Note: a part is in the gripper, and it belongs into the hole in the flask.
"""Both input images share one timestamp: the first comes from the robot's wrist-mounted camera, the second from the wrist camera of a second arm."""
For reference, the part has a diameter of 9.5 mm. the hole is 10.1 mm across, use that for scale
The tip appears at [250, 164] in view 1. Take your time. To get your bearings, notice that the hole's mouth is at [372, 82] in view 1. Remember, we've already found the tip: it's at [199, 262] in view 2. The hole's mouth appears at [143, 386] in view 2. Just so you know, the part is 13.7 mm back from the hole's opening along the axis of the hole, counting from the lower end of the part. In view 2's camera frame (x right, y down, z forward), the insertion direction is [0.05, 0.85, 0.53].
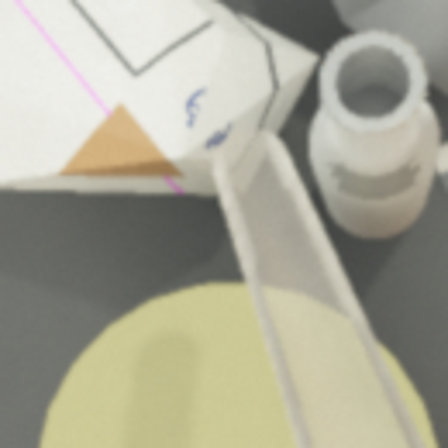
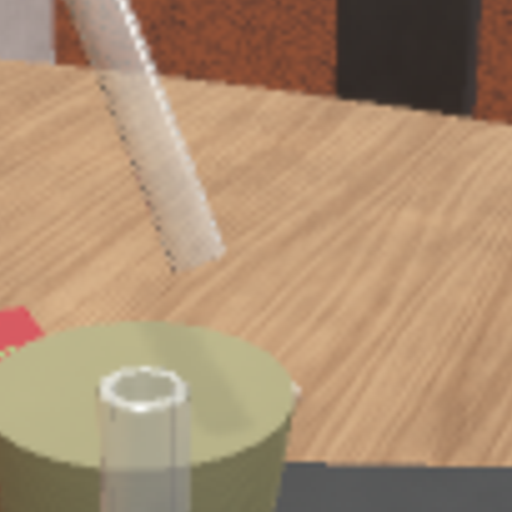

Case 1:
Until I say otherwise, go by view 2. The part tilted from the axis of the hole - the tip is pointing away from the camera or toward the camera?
Toward
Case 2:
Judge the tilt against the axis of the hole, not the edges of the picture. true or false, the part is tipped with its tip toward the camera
true
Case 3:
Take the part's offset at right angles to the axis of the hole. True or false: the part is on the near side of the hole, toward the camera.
False
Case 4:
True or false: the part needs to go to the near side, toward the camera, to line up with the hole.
True
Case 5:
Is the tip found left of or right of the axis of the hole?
Right
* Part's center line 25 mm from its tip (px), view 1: [277, 234]
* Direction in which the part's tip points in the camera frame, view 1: [0.00, -0.40, 0.92]
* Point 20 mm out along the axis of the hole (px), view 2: [141, 269]
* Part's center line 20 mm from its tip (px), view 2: [155, 147]
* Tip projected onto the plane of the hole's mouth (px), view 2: [199, 338]
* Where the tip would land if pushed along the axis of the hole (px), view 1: [259, 176]
